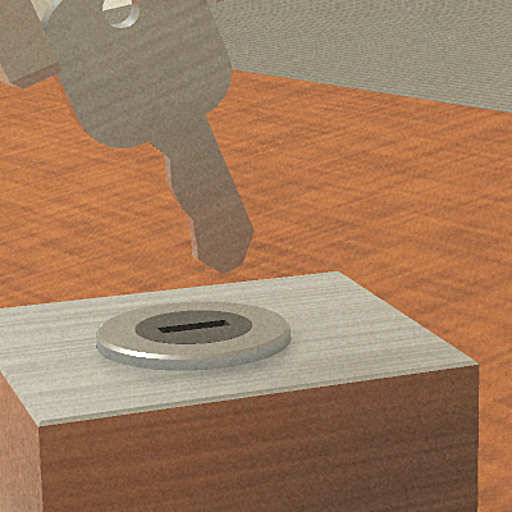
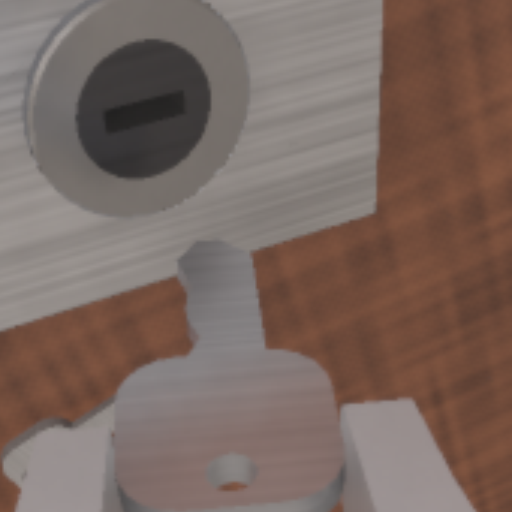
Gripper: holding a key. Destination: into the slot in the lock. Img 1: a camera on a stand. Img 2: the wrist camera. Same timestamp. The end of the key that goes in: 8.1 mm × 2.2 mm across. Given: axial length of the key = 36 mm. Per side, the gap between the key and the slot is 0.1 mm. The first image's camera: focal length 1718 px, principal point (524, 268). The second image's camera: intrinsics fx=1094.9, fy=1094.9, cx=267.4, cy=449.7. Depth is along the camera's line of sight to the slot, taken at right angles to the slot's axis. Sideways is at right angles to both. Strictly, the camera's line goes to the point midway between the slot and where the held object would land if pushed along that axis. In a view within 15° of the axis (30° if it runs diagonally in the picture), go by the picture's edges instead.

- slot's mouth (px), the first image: (194, 326)
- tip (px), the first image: (229, 267)
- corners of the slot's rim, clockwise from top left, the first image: (157, 328), (224, 320), (230, 325), (162, 333)
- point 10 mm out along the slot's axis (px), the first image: (191, 247)
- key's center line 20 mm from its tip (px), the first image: (162, 111)
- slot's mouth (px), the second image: (145, 111)
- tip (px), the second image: (208, 250)
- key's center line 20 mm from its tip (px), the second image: (222, 382)
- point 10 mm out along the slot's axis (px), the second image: (186, 156)
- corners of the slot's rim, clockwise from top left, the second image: (102, 110), (183, 89), (185, 113), (106, 134)
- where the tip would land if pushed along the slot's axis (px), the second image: (169, 203)
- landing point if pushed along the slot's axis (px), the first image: (232, 349)
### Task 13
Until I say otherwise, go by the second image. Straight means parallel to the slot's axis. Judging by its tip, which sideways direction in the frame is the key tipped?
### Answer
Right
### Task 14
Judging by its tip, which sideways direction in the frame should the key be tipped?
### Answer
Left
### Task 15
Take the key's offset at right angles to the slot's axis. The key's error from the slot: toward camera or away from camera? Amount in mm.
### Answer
Away from camera, 9.9 mm.
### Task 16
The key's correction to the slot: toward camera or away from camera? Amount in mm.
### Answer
Toward camera, 9.9 mm.
